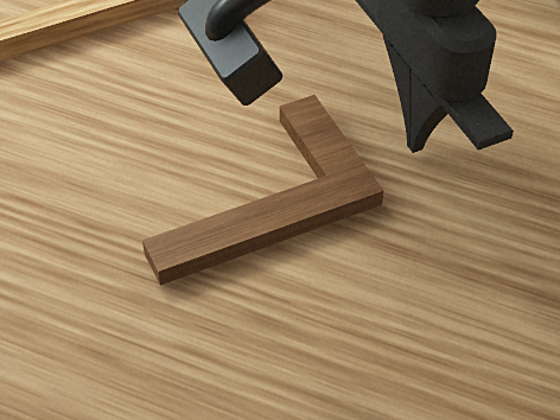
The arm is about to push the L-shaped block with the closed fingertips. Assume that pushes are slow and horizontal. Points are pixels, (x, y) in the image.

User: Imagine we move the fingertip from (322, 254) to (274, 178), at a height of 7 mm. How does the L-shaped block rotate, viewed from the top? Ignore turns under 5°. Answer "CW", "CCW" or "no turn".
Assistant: no turn
